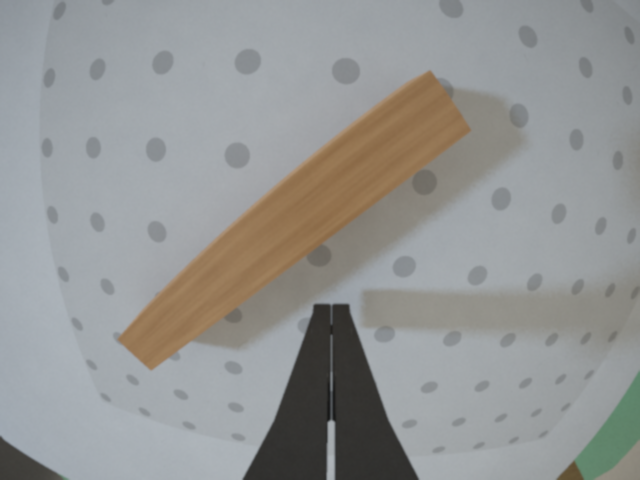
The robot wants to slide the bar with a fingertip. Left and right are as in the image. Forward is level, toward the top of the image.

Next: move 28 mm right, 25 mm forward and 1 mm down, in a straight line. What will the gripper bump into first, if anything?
Nothing
